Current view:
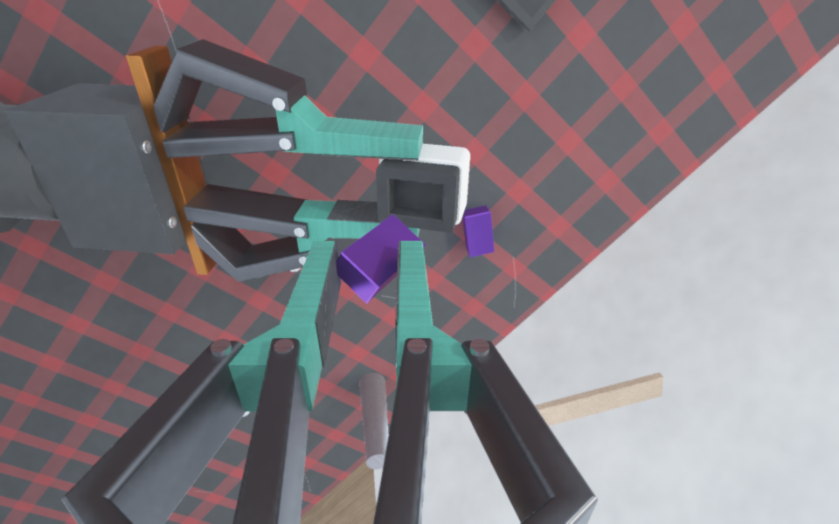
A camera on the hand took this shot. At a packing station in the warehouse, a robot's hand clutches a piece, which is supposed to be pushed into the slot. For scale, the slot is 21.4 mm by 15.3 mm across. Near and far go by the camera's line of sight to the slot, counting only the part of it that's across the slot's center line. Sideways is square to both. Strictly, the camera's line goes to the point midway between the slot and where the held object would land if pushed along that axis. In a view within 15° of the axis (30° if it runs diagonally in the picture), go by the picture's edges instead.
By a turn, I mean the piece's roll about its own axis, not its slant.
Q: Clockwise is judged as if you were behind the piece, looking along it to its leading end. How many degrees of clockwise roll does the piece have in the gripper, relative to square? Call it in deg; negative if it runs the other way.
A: 31
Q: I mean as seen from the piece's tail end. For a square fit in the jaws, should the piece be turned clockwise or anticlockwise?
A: anticlockwise
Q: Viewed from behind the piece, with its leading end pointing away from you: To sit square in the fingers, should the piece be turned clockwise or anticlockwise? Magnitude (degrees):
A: anticlockwise, 31°
